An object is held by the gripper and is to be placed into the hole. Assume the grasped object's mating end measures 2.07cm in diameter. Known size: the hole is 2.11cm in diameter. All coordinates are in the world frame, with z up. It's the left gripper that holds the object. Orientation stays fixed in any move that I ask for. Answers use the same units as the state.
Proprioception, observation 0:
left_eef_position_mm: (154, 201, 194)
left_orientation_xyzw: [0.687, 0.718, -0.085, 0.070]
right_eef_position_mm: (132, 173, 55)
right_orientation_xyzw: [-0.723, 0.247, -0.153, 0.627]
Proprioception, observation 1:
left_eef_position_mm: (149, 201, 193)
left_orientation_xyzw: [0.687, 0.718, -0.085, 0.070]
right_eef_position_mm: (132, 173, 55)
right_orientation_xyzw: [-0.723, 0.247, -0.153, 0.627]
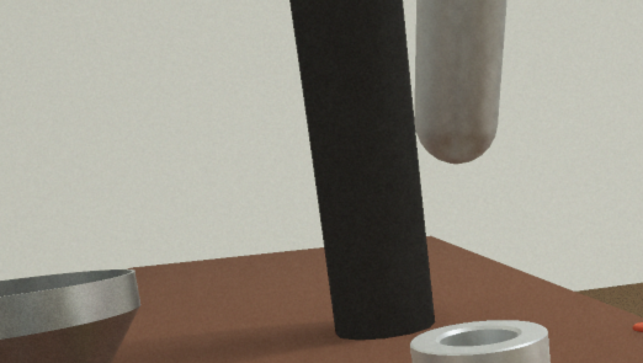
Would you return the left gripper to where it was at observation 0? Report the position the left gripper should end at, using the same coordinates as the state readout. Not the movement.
(154, 201, 194)
